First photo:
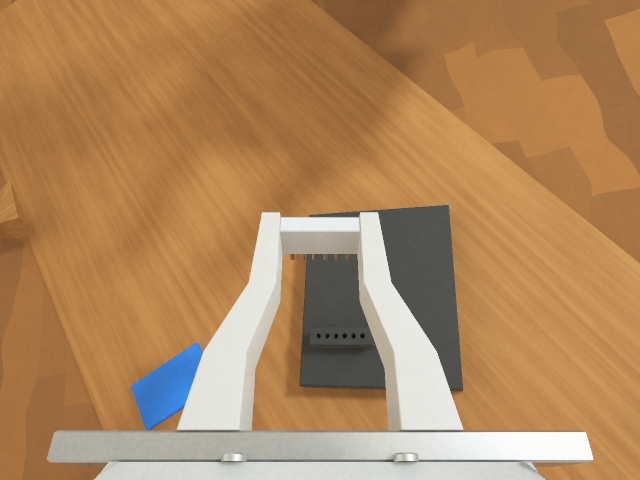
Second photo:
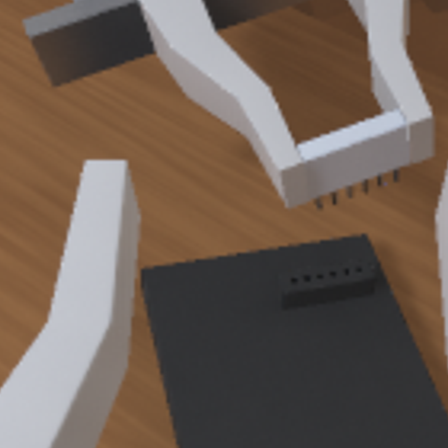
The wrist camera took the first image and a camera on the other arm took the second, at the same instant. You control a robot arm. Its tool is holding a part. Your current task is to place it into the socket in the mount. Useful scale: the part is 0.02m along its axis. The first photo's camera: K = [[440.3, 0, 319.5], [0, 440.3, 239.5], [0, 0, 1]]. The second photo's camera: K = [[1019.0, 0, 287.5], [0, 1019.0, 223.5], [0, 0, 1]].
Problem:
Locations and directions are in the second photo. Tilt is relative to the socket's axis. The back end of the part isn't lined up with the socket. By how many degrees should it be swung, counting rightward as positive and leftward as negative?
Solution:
+9°

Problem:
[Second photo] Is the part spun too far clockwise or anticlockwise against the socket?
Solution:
anticlockwise

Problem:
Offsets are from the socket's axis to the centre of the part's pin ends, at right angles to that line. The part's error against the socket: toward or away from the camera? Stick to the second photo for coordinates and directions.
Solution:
Toward

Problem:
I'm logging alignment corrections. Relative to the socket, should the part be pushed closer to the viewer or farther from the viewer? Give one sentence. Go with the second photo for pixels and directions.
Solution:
It should be pushed farther from the viewer.

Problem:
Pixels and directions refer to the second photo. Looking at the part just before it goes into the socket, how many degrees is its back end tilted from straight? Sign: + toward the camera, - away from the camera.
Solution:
+13°
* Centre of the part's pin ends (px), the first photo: [320, 258]
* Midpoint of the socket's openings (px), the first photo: [340, 335]
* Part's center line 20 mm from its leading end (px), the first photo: [320, 224]
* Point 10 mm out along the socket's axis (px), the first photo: [334, 330]
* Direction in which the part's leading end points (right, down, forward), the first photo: [0.00, 0.50, 0.87]
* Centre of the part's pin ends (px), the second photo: [358, 193]
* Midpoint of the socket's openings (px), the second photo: [327, 274]
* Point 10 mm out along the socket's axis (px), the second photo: [331, 247]
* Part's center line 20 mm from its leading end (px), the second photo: [351, 135]
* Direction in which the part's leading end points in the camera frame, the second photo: [0.13, 0.54, 0.83]
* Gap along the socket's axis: 44.4 mm
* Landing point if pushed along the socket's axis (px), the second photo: [336, 324]
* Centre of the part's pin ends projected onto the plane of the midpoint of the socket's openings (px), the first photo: [347, 295]

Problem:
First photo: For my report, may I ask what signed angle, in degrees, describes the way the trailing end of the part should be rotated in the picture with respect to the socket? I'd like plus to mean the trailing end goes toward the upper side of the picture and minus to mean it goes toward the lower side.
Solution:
-7°

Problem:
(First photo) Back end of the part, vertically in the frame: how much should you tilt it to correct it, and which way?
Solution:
7°, down
